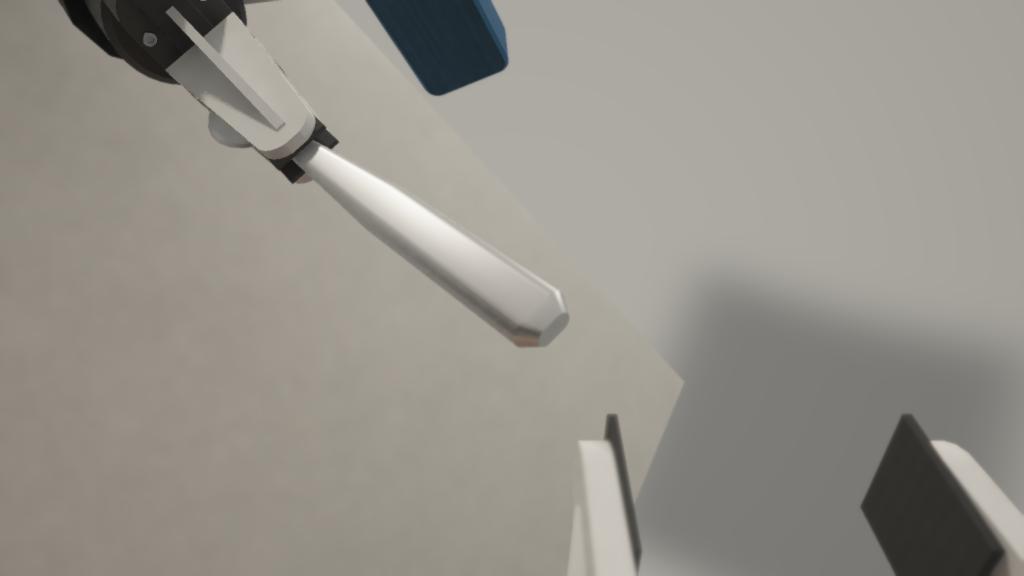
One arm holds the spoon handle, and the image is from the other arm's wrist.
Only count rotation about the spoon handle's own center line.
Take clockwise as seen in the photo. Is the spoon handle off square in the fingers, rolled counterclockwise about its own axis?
No
